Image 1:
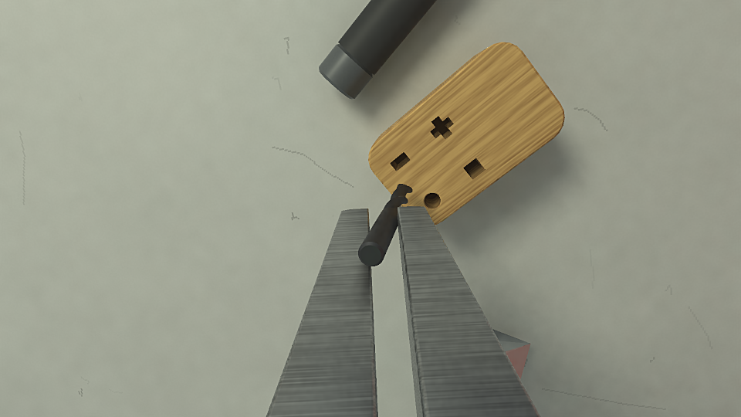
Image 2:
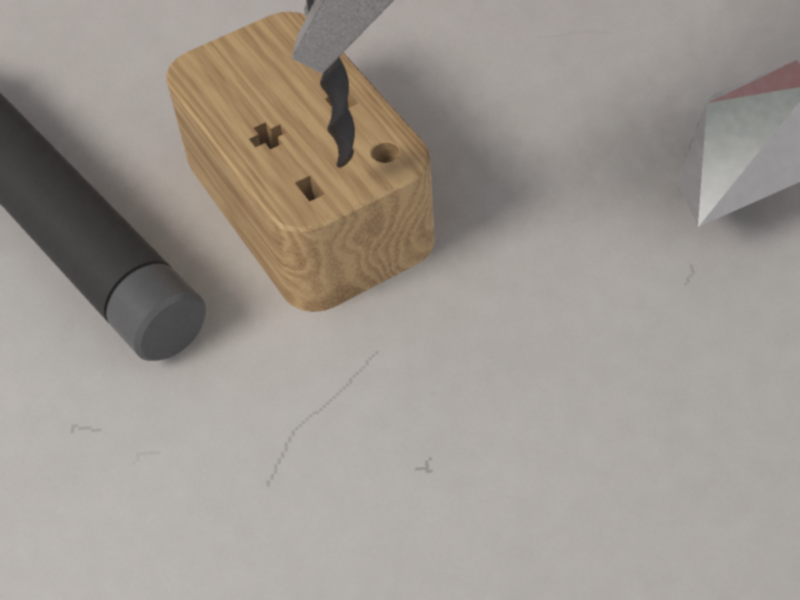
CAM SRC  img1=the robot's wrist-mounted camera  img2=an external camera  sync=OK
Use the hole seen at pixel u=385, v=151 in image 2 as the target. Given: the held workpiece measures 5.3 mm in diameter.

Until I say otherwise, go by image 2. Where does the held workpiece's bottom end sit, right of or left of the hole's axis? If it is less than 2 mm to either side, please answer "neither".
left
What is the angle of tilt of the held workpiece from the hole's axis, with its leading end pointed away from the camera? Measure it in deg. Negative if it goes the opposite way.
7
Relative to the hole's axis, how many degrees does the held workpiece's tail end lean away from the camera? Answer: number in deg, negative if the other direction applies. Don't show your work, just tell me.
-7
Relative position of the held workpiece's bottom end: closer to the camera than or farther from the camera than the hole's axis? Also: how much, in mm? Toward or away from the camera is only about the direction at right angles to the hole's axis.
closer, 7.8 mm
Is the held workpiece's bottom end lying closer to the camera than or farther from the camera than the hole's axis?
closer
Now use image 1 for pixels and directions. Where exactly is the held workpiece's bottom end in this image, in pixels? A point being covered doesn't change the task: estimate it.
(405, 188)
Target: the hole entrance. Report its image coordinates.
(432, 201)
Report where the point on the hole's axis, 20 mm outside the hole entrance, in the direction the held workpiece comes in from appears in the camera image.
(436, 217)
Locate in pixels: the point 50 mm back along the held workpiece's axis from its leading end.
(377, 242)
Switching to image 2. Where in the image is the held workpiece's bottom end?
(345, 158)
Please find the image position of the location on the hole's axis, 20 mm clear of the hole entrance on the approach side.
(378, 79)
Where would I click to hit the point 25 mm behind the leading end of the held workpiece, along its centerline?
(333, 73)
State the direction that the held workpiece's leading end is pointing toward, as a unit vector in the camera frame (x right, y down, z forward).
[0.05, 0.51, 0.86]
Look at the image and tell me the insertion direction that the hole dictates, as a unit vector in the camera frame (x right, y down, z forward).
[0.06, 0.60, 0.80]
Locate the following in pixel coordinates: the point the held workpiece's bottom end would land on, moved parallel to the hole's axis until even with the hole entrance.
(348, 184)
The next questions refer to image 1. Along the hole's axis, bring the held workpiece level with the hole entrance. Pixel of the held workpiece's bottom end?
(405, 183)
